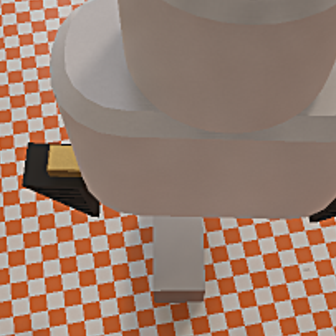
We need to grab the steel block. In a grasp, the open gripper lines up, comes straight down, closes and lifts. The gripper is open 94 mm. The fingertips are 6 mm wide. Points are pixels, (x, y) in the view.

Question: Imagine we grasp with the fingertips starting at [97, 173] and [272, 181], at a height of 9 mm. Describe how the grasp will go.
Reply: The fingers miss it, and close on air.
